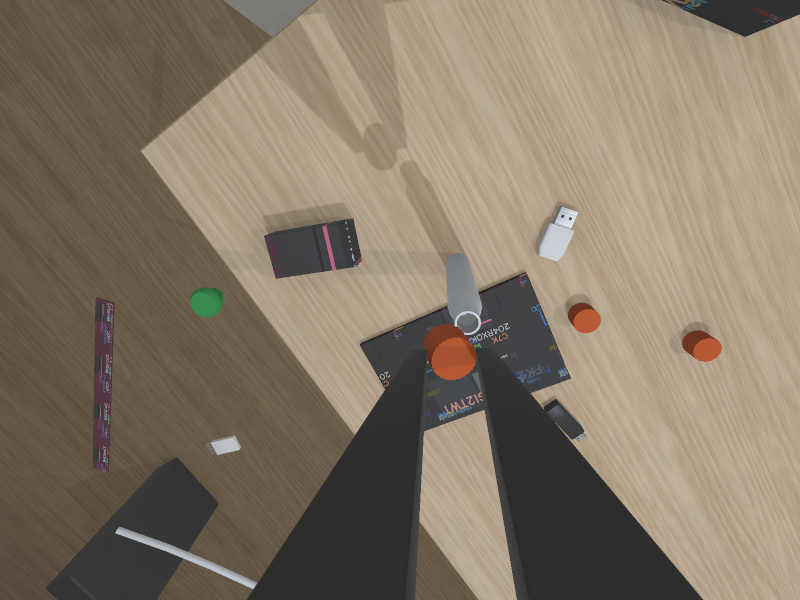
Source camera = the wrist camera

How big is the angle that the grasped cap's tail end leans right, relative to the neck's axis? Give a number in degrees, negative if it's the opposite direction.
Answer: 16
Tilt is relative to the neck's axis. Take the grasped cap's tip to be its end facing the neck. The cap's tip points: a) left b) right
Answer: a
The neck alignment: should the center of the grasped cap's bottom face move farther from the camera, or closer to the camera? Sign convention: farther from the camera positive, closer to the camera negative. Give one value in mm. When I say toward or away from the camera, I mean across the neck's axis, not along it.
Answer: -0.6
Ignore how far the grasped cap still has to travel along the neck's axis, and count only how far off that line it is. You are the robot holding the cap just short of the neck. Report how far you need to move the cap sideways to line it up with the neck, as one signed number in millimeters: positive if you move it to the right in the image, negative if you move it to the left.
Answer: +10.9 mm
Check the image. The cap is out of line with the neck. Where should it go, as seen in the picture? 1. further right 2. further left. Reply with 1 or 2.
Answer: 1
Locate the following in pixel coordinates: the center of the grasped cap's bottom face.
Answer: (444, 344)
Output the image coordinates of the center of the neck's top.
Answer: (467, 323)
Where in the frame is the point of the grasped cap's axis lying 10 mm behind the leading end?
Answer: (451, 355)
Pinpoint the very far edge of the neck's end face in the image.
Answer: (468, 335)
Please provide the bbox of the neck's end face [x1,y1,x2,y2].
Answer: [454, 311, 480, 335]
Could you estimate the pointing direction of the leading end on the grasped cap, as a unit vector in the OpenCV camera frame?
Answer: [-0.17, -0.32, 0.93]
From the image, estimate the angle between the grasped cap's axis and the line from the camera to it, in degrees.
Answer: 30°
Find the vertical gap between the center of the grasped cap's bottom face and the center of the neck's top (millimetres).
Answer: 19.3 mm
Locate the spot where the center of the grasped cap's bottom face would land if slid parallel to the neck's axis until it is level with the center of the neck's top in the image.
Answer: (443, 326)
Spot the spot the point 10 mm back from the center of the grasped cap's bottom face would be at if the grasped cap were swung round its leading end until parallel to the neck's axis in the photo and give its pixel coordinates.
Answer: (444, 355)
